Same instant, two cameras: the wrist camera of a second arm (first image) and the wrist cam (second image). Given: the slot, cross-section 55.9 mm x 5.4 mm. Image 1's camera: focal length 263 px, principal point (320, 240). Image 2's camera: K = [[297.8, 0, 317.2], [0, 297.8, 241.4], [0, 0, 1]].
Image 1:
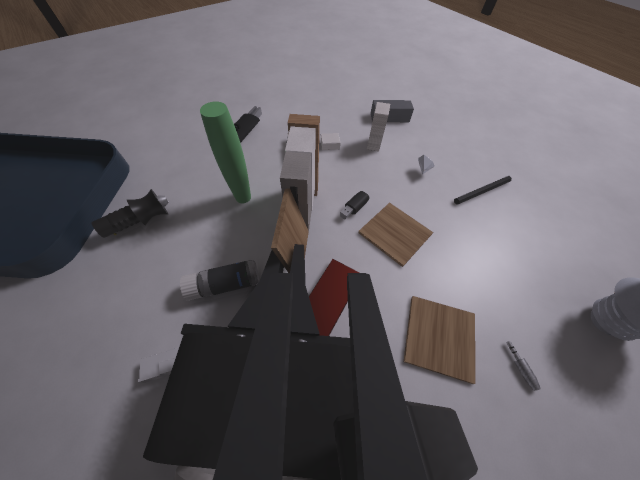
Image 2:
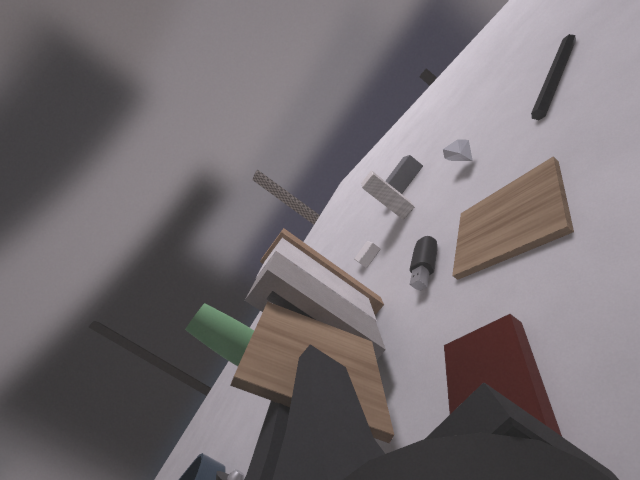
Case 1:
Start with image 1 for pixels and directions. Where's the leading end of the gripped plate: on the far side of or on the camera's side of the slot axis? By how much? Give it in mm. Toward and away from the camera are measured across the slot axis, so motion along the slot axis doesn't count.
camera's side, 0.4 mm

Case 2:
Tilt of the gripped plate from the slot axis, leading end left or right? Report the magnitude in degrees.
right, 1°

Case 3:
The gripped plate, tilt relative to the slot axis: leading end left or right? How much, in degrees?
right, 1°

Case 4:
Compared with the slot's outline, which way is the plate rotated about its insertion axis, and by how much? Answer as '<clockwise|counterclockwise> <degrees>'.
counterclockwise 15

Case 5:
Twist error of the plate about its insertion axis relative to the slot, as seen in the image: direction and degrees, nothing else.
counterclockwise 15°

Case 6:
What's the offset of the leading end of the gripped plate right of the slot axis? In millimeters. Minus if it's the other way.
2.1

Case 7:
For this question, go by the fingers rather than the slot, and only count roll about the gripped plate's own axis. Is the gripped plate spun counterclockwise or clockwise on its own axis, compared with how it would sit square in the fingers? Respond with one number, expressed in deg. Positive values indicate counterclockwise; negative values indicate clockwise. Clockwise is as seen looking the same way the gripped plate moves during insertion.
14
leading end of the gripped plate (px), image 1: (297, 212)
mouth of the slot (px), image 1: (295, 210)
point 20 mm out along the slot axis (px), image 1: (292, 230)
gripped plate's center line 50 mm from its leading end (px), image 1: (288, 265)
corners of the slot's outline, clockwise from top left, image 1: (289, 186), (297, 186), (300, 229), (294, 229)
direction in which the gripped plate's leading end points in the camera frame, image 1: [0.10, -0.83, 0.55]
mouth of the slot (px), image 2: (316, 326)
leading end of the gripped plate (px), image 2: (318, 324)
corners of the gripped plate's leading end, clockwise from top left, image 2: (267, 301), (371, 341), (368, 347), (264, 308)
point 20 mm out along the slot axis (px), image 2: (315, 351)
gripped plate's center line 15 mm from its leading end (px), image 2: (317, 342)
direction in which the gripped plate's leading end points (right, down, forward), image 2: [0.04, -0.25, 0.97]
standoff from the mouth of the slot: 1.7 mm
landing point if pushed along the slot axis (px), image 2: (318, 323)
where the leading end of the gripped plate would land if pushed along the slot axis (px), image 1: (298, 210)
